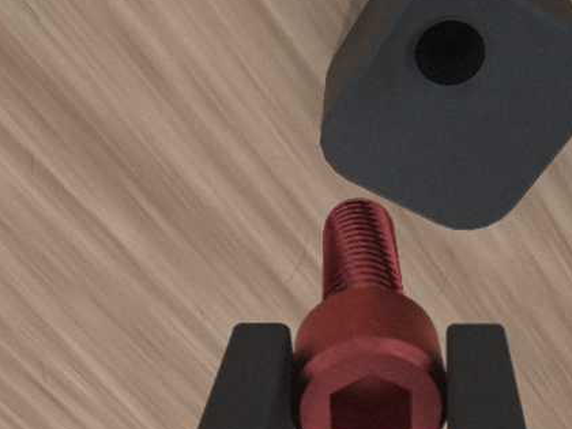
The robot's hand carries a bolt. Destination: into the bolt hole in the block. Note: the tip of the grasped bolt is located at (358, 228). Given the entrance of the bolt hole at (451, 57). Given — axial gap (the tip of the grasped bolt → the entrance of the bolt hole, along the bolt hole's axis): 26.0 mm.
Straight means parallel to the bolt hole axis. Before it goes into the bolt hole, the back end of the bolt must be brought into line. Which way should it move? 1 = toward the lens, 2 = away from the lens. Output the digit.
2
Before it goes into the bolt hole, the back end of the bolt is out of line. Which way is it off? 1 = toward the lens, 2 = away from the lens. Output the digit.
1
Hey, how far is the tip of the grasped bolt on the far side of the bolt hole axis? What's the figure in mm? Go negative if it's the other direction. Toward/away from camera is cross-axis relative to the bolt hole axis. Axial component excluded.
17.8
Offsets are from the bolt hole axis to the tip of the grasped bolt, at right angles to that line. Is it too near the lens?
No
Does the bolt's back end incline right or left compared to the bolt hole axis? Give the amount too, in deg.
right, 3°
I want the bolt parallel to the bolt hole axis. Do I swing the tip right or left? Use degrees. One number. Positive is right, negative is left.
3
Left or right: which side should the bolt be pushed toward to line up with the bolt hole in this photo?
right
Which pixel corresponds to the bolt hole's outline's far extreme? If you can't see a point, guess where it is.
(452, 89)
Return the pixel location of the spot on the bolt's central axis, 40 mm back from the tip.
(368, 379)
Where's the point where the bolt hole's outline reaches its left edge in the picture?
(415, 61)
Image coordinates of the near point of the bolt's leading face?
(354, 197)
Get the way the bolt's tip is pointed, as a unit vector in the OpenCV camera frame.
[-0.06, -0.33, 0.94]
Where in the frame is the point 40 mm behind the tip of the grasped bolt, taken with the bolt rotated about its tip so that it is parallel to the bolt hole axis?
(355, 419)
